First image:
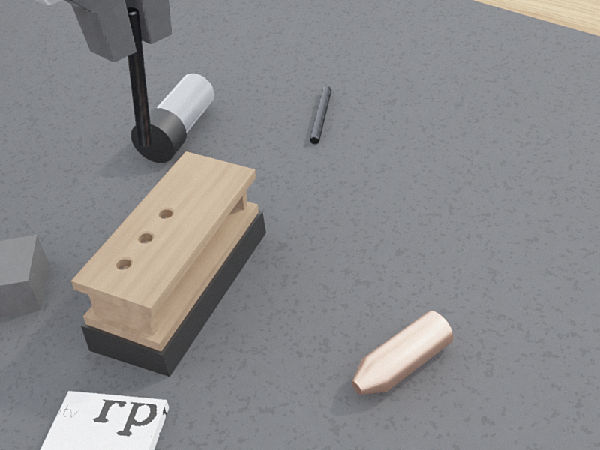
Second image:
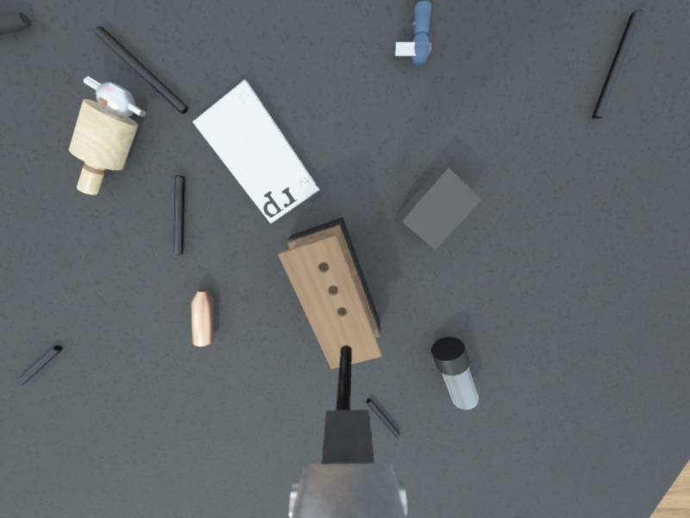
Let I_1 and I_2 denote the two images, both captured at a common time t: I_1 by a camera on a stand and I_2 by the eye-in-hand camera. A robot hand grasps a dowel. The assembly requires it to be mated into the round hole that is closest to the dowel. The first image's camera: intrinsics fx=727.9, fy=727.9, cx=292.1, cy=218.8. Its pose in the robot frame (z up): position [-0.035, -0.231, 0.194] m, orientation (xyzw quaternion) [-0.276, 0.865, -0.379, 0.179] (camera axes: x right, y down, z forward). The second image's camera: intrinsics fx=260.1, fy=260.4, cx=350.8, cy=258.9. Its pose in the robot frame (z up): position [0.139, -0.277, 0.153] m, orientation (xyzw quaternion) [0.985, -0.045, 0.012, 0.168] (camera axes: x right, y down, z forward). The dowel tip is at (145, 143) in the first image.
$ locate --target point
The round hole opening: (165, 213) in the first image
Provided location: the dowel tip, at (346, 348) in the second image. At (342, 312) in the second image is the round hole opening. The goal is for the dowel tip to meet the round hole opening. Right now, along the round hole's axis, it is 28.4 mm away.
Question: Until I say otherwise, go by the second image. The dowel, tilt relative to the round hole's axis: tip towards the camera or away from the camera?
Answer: Towards
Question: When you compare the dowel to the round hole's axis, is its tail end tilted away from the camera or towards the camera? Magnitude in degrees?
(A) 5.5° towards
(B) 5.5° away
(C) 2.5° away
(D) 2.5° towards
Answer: B
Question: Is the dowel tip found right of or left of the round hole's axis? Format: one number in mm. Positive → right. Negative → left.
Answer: 3.7
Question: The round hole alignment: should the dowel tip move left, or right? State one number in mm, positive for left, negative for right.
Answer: 3.7
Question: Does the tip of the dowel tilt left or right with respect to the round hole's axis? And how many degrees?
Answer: Left, 1.3°
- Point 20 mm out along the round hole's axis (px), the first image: (156, 168)
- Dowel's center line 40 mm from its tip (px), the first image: (132, 27)
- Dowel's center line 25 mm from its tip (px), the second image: (343, 405)
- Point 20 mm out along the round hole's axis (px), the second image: (339, 336)
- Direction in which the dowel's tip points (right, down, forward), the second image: [0.02, -0.44, 0.90]
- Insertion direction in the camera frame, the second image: [0.04, -0.35, 0.93]
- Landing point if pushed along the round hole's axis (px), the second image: (349, 311)
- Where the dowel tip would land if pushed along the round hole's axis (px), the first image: (158, 208)
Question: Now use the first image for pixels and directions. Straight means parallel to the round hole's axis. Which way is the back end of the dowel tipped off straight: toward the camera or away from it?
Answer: The back end is tipped away from the camera.
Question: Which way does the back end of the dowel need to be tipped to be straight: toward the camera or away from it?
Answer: The back end needs to be tipped toward the camera.
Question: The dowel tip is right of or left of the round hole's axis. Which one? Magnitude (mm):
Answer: Left, 2.1 mm
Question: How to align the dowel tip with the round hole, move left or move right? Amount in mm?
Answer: Right, 2.1 mm
